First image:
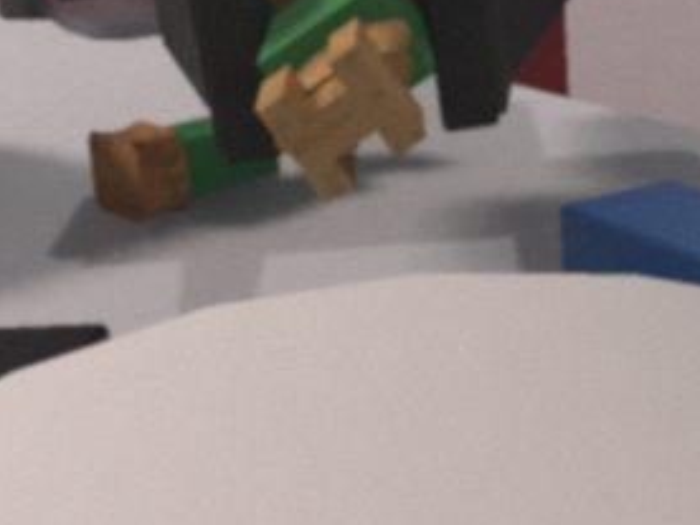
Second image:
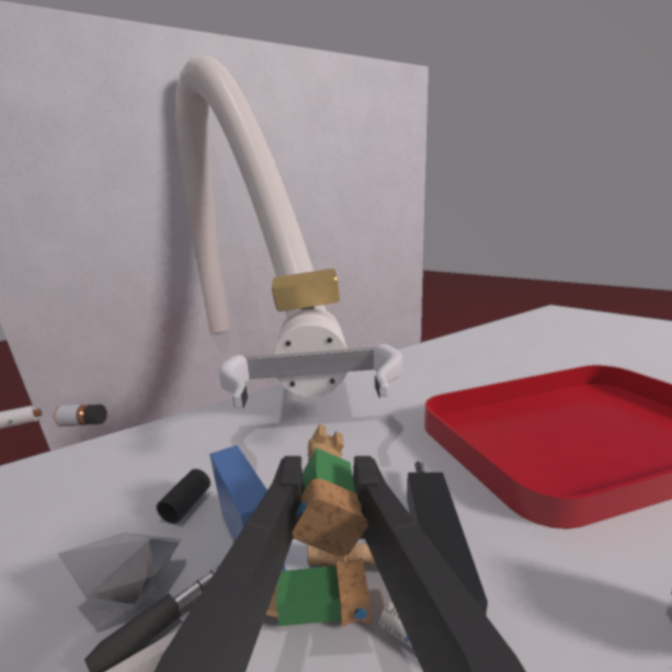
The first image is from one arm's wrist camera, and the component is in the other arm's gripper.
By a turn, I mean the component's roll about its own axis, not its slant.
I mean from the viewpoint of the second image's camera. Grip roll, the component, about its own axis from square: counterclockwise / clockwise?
clockwise
